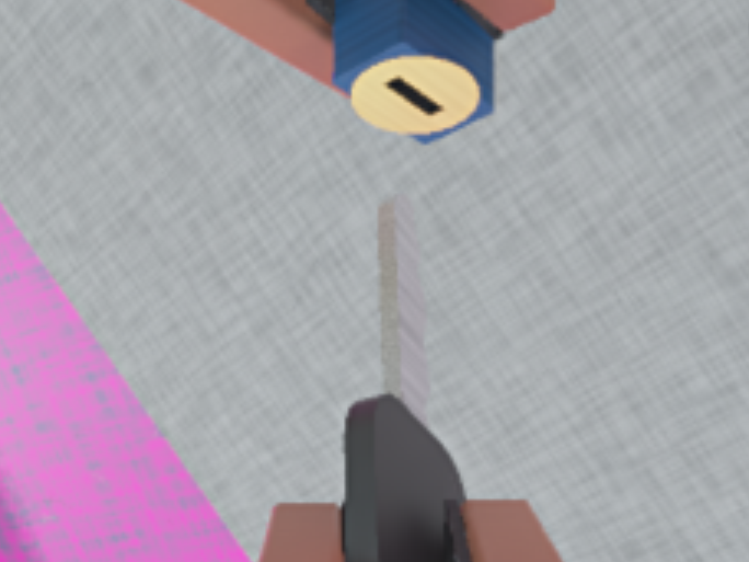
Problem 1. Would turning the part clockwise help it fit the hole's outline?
No.

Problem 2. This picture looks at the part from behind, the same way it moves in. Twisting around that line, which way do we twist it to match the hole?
Counterclockwise.

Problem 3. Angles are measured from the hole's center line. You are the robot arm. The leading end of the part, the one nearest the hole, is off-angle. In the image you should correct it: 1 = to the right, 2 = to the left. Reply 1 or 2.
1

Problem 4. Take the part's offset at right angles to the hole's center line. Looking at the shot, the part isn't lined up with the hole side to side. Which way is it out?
Left

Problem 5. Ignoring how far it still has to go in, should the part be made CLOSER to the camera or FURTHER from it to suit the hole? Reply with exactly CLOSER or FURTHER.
CLOSER

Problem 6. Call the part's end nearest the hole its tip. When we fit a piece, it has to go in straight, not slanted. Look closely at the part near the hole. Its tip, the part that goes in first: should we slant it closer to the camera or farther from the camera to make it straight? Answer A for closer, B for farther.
A

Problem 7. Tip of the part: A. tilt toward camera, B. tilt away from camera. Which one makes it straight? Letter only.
A
